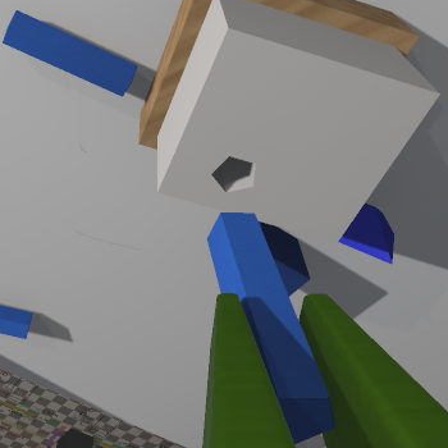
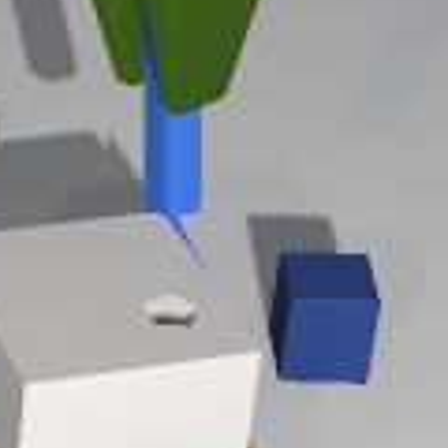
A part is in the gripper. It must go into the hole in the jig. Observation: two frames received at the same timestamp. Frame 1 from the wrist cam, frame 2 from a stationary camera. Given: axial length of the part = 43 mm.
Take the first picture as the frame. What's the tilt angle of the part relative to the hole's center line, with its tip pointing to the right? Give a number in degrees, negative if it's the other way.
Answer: -5
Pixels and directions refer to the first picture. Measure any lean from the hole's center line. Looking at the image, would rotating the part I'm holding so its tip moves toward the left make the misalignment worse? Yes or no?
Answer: Yes
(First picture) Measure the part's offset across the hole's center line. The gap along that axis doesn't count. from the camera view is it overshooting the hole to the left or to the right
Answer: to the left
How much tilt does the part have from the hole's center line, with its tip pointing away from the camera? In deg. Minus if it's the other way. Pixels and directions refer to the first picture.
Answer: 2
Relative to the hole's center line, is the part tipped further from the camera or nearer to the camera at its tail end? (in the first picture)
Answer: nearer
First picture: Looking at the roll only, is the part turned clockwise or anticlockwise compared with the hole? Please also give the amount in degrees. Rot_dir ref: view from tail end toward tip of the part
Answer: anticlockwise, 16 deg
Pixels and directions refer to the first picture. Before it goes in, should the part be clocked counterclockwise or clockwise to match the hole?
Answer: clockwise
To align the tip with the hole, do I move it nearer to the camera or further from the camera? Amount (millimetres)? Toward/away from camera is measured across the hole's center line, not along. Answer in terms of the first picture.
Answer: further, 7.9 mm
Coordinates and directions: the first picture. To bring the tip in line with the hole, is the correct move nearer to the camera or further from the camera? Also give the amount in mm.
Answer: further, 7.9 mm
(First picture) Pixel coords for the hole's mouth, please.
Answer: (235, 175)
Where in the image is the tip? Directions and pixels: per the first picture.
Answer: (234, 231)
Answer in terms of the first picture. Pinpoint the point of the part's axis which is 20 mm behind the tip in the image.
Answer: (257, 299)
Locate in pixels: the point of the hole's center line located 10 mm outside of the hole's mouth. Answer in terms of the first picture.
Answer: (239, 198)
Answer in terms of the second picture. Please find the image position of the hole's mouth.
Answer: (171, 311)
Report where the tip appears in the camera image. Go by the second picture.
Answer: (174, 203)
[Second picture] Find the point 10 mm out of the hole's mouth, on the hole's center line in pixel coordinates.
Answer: (176, 270)
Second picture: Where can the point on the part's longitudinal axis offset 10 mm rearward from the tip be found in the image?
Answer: (174, 159)
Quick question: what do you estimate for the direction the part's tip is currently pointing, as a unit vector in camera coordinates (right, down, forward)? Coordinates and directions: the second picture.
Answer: [0.02, 0.82, 0.57]
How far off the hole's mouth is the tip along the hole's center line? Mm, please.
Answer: 30.5 mm
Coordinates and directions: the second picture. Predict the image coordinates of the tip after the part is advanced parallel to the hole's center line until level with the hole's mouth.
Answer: (158, 331)
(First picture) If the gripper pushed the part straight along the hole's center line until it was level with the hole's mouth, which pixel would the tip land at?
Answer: (220, 152)
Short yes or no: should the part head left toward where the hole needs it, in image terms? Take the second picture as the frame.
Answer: No
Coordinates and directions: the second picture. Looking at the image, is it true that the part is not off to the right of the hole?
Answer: Yes
